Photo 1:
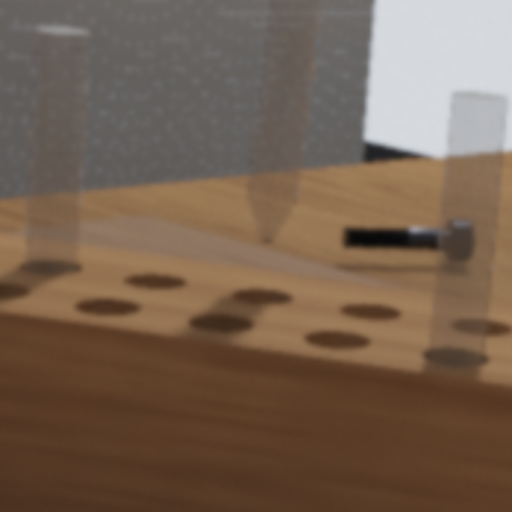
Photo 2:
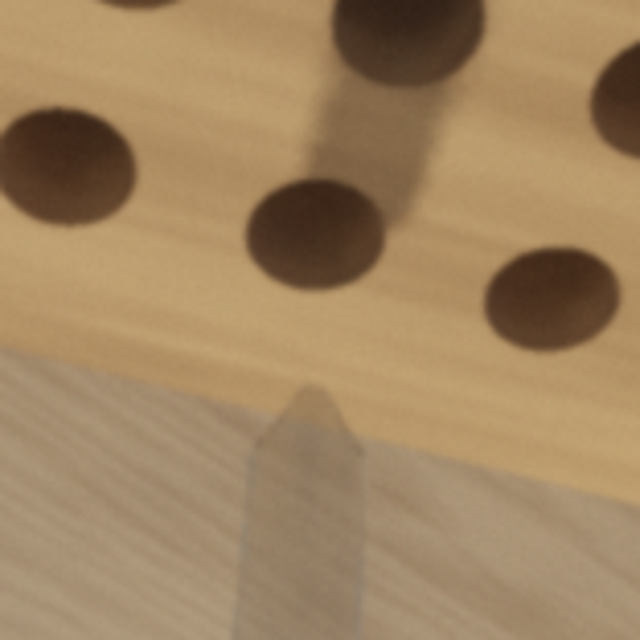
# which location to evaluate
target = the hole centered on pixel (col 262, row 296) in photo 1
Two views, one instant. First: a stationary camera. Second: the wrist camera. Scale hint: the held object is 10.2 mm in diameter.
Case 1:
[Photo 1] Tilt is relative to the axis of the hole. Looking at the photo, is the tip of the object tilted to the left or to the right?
To the left.

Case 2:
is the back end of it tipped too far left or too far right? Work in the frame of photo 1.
right

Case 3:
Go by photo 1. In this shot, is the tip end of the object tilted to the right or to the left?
It's tilted to the left.

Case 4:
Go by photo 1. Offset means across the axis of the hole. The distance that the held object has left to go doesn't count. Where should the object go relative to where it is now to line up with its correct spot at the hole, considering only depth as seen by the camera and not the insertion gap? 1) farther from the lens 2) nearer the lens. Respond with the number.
2

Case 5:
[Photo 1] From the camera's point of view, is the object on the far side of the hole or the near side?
The far side

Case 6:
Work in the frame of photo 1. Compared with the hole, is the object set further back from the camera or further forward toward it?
Further back
